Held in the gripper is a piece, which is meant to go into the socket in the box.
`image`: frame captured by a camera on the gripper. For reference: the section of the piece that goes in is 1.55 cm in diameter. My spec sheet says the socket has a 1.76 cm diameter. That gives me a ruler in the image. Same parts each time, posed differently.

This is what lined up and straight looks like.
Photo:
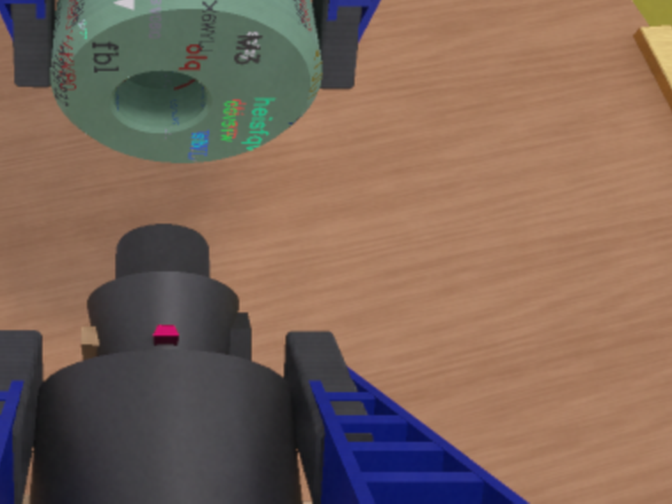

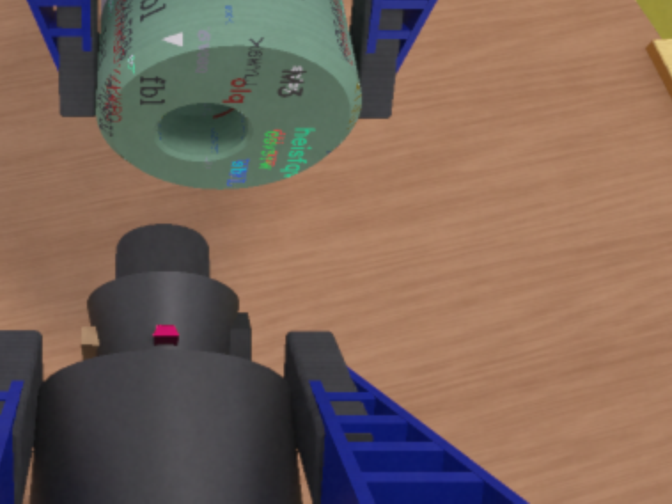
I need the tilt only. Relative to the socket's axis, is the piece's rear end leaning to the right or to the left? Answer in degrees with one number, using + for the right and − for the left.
0

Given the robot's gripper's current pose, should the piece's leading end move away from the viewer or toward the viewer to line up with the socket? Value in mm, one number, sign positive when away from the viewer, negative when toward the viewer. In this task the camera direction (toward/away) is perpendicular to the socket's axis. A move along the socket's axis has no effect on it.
7.0
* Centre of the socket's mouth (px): [203, 133]
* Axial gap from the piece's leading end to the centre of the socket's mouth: 27.6 mm

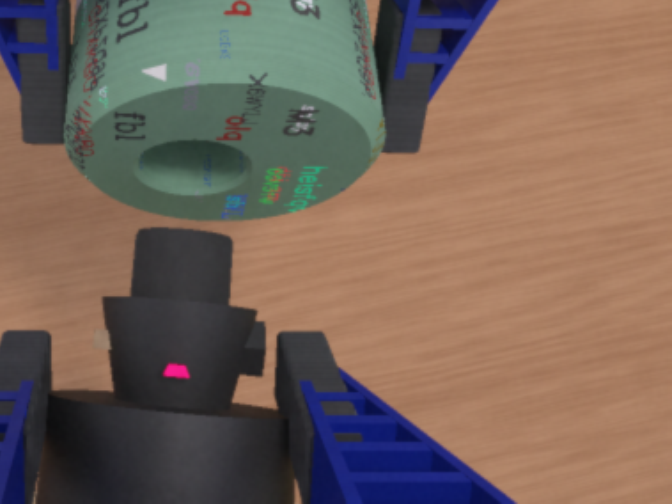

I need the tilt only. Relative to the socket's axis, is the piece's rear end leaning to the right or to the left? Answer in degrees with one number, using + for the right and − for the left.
-4

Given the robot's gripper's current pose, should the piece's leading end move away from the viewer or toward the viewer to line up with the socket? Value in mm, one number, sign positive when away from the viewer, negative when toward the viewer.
-3.5
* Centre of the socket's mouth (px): [192, 169]
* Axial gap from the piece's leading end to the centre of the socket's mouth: 9.8 mm

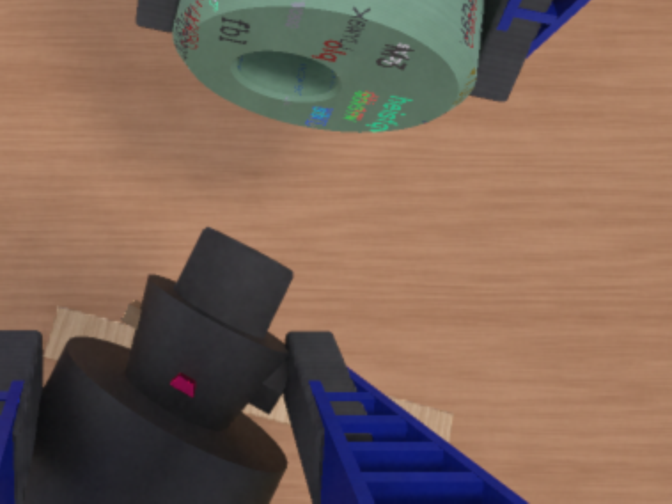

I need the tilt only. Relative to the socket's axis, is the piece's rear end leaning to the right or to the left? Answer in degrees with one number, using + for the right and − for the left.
-15

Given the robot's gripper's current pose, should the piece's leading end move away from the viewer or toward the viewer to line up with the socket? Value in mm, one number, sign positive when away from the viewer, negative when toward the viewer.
4.3
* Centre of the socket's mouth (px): [285, 77]
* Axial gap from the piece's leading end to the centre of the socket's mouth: 31.5 mm

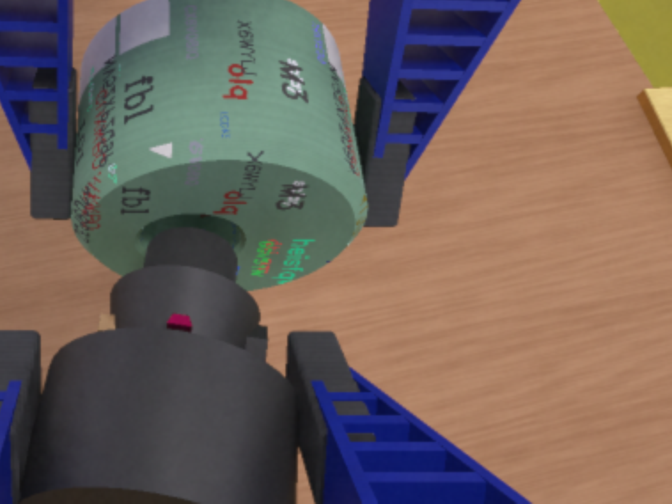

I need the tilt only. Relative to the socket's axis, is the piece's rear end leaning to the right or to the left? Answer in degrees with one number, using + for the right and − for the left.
-9

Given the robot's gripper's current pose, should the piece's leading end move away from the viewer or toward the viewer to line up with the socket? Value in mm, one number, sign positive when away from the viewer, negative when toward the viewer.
2.4
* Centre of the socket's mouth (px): [190, 242]
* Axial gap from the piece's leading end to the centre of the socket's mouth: 3.5 mm
